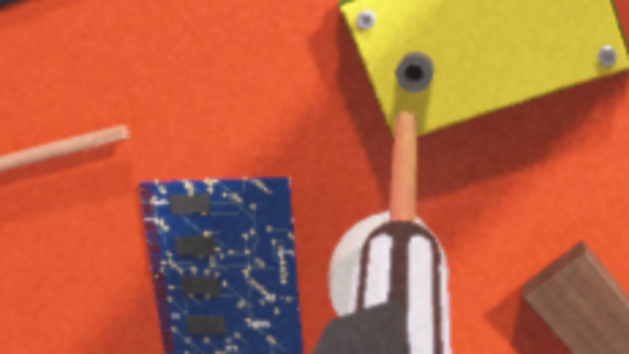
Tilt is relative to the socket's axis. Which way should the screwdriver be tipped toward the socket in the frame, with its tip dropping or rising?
dropping
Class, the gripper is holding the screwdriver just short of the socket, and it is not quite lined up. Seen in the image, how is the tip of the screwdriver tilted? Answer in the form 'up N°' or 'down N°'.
up 4°
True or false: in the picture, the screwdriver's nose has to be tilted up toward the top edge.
False
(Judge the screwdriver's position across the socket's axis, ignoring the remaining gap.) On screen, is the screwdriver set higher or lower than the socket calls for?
lower
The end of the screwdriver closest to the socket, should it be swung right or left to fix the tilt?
It should be swung right.
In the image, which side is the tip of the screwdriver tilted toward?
Left
